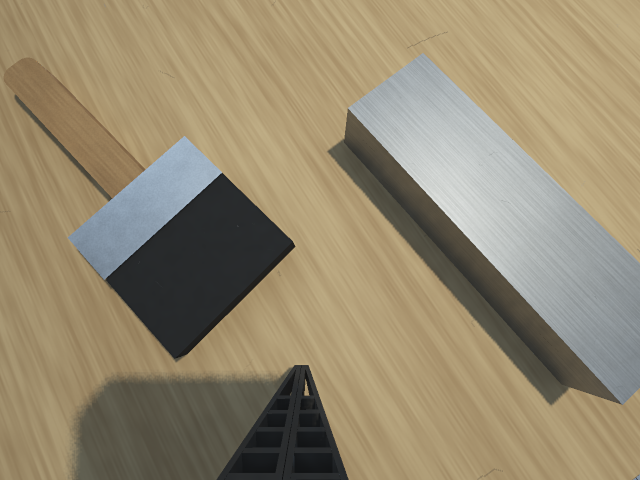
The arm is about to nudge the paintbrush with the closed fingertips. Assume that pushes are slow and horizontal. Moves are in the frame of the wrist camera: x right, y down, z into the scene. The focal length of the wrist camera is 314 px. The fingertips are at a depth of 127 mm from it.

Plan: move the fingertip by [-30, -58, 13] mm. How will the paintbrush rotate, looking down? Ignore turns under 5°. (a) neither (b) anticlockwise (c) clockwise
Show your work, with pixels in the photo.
The push goes from [301, 369] to [235, 228].
In the photo, it goes mostly up.
The center of mass is at [149, 204].
The push's line passes right of the center of mass.
Pushing up, right of the center of mass, turns it counterclockwise.
Answer: b

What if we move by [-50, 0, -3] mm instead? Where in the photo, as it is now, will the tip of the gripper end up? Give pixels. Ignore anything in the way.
[174, 372]

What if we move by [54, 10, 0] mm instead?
[435, 393]
